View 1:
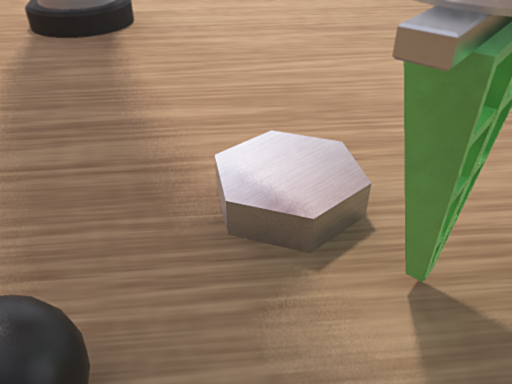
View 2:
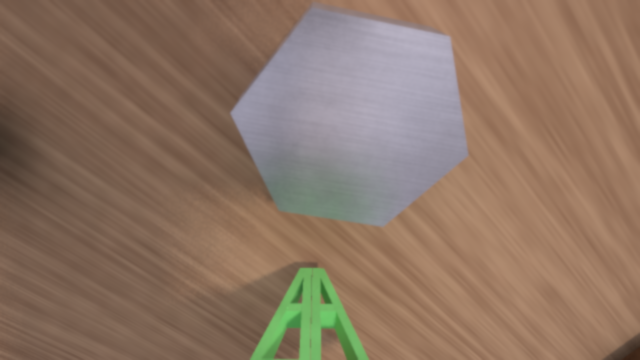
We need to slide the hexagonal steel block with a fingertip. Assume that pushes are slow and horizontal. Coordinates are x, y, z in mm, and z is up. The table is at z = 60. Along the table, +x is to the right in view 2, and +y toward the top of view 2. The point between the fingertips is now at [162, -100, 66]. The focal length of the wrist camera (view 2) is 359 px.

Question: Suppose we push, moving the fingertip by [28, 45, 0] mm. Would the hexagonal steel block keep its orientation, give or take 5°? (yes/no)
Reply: no
